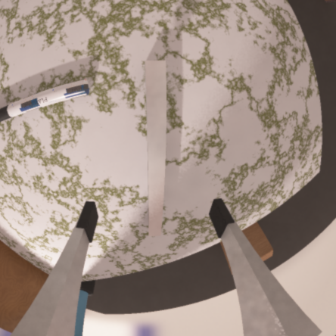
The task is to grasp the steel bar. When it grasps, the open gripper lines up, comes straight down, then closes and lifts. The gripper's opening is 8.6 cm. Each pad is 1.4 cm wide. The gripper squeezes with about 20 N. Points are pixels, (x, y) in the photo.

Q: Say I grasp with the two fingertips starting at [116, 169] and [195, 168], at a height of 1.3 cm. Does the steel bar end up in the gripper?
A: Yes.
